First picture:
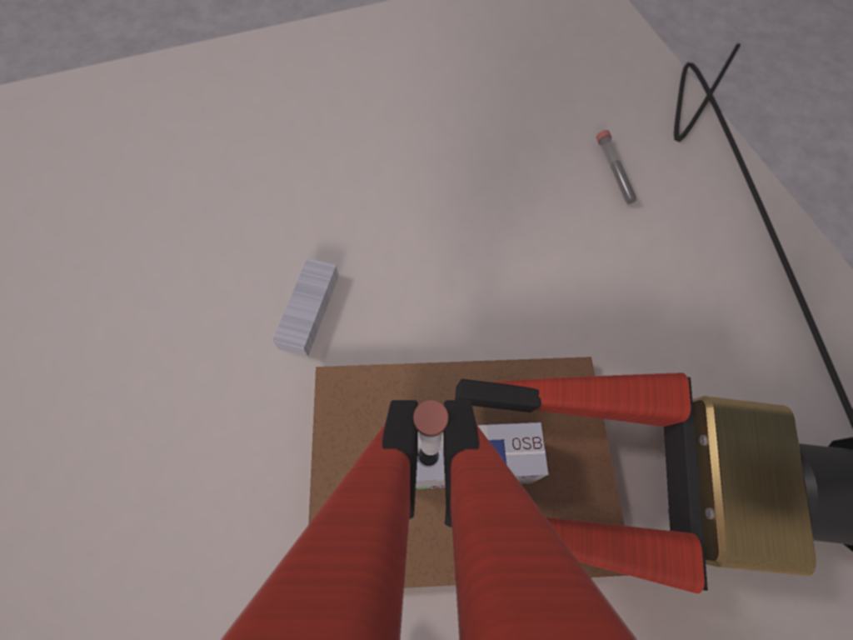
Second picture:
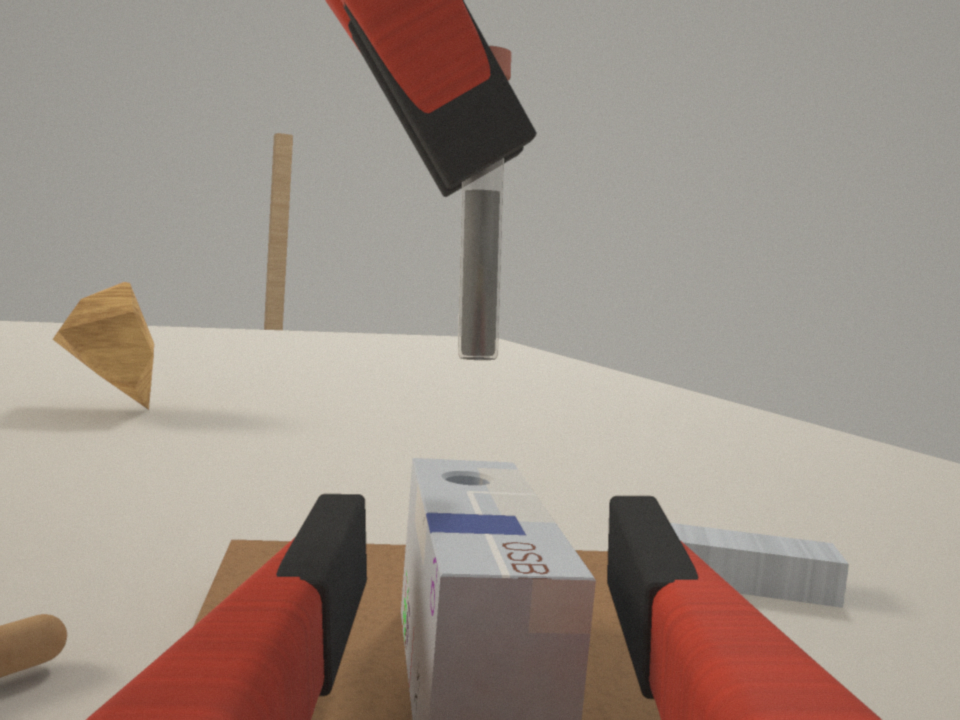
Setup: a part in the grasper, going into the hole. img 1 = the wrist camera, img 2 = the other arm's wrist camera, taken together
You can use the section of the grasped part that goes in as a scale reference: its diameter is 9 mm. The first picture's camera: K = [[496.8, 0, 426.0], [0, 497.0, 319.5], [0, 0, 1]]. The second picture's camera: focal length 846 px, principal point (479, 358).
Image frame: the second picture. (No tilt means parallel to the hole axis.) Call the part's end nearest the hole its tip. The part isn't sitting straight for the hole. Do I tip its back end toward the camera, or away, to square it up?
Toward
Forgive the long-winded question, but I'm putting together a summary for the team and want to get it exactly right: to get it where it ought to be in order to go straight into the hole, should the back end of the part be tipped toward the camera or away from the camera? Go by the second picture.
Toward
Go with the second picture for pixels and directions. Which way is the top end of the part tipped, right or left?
It's tipped left.
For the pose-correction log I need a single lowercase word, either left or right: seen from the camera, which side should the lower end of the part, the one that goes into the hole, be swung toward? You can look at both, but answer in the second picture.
left
